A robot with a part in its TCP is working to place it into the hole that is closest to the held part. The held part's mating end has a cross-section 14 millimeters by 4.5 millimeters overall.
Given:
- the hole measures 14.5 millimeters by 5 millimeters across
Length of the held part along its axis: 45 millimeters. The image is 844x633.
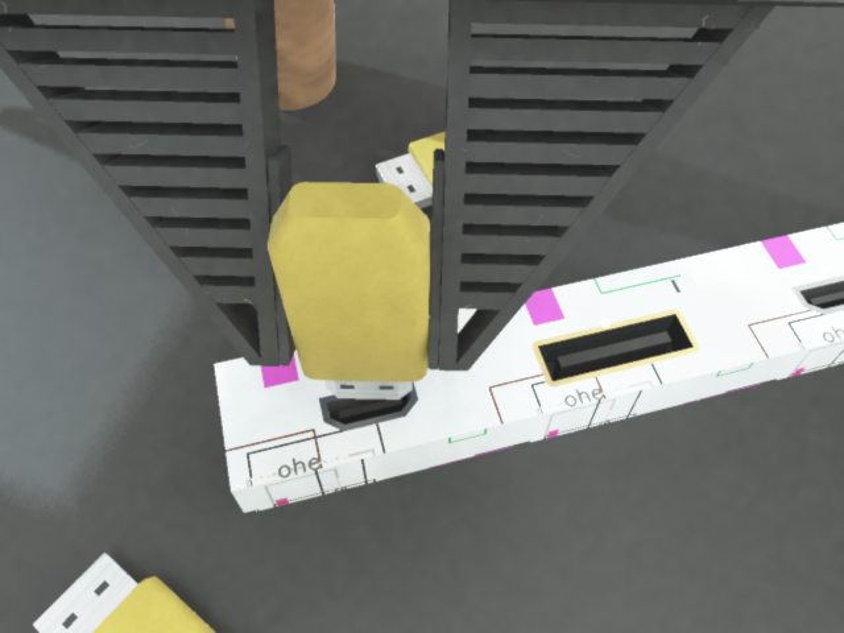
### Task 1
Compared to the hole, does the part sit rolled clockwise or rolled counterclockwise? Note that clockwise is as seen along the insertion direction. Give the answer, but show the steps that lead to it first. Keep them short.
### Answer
Across its tip, its midline runs from (326, 386) to (412, 388)
Matched to the hole, that would run from (327, 397) to (410, 377)
So it's rolled about 16° clockwise
=> Clockwise
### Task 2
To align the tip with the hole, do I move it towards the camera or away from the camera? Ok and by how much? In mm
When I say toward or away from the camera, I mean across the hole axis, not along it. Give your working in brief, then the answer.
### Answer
Tip at (369, 387), hole at (370, 405)
Gap along the axis ≈ 8.4 mm
Pushed straight in, it lands at (372, 409)
Its miss has a component of 4.8 px towards the camera
Scale that way ≈ 5.18 px/mm
Offset = 4.8 / 5.18 = 0.9 mm
=> Away, 0.9 mm
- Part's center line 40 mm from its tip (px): (348, 229)
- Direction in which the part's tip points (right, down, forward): [0.01, 0.55, 0.84]
